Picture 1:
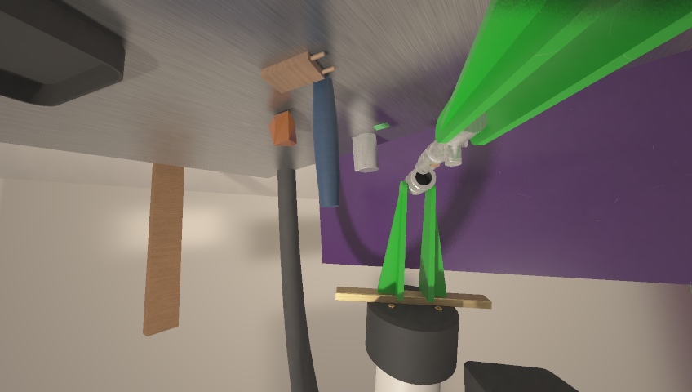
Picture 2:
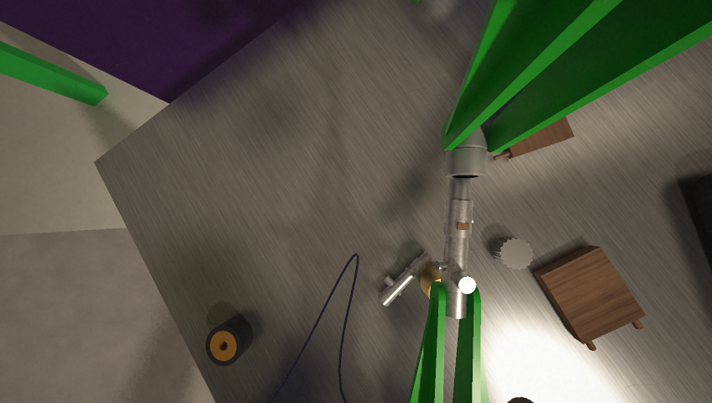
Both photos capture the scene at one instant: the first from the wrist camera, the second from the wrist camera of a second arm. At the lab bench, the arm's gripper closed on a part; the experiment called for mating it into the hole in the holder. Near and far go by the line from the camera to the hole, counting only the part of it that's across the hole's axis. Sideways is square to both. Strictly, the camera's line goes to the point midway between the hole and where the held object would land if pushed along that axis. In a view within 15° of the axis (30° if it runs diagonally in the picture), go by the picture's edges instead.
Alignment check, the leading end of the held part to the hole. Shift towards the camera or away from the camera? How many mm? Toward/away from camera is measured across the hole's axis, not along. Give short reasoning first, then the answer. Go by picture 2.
Picture 2: leading end at (460, 179), hole at (464, 176)
Picture 1: leading end at (422, 167), hole at (423, 177)
Let g be the gap along the axis, d the offset away from picture 2's camera, and s the offset to the right in picture 2
s ≈ -1.9 mm
In picture 2 it looks 1.2 mm out along the axis: 0.99 g + 0.13 d = 1.2
In picture 1 it looks -6.1 mm across the axis (down is positive): -0.96 d - 0.28 s = -6.1
Solving: g = 0.3 mm, d = 6.9 mm
So: 6.9 mm towards
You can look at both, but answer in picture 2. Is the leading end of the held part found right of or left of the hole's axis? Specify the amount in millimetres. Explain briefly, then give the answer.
Leading end at (460, 179), hole at (464, 176)
Gap along the axis ≈ 0.4 mm
Pushed straight in, it lands at (460, 178)
Its miss has a component of 4.4 px left
Scale that way ≈ 2.26 px/mm
Offset = 4.4 / 2.26 = 1.9 mm
So: 1.9 mm left
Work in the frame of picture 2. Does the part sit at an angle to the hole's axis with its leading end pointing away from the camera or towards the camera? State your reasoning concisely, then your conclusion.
If it were straight, the part would be seen about 83° from end-on
It's seen about 85° from end-on
Its back end leans 85 - 83 = 2° away from the camera, so its leading end points towards the camera
So: towards
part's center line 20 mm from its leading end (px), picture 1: (432, 157)
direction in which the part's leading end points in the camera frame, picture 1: [0.01, 0.21, 0.98]
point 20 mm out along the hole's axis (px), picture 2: (463, 219)
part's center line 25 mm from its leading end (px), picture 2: (457, 229)
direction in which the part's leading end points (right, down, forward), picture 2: [0.06, -1.00, -0.01]
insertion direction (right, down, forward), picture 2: [0.05, -1.00, 0.03]
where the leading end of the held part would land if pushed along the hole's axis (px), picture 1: (422, 167)
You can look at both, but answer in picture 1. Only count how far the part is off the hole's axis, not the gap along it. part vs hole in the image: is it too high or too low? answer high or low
high
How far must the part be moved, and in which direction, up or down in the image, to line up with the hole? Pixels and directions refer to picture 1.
7.2 mm down
